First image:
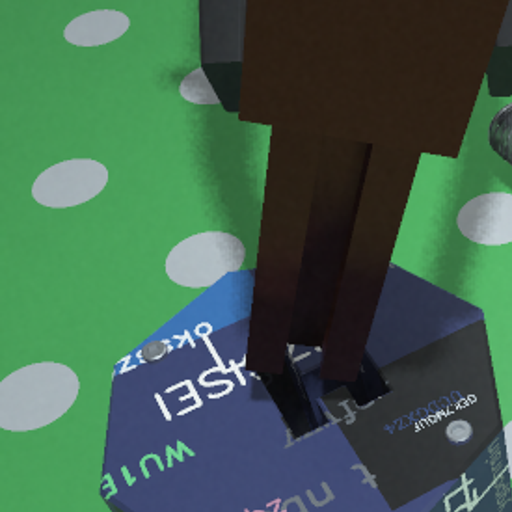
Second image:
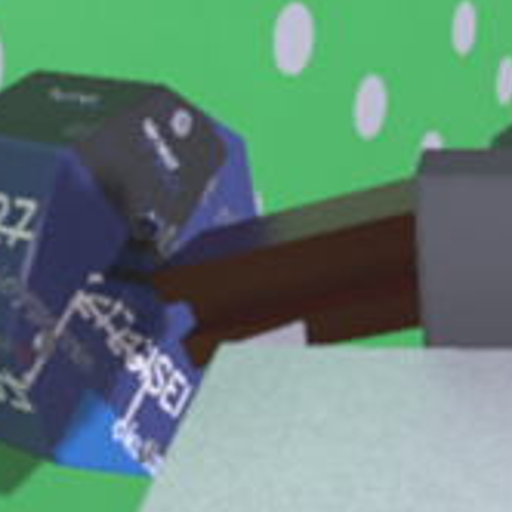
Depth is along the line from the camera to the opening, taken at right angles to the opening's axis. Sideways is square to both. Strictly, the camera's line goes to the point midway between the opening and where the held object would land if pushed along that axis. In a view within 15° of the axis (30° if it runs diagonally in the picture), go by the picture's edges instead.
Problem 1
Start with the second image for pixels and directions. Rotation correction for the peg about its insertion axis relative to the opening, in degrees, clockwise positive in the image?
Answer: -29
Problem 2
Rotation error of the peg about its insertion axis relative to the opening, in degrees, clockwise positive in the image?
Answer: +29
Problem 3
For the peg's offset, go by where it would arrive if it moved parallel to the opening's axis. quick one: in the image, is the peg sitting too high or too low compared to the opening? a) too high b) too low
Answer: b
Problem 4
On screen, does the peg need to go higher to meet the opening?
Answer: Yes
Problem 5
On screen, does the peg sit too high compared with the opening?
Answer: No
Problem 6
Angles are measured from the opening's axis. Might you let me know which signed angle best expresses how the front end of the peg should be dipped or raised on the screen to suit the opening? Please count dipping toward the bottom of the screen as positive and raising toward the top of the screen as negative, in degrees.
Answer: -20°
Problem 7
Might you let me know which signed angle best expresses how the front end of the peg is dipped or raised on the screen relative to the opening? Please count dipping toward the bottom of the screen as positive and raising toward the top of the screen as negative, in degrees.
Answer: +20°
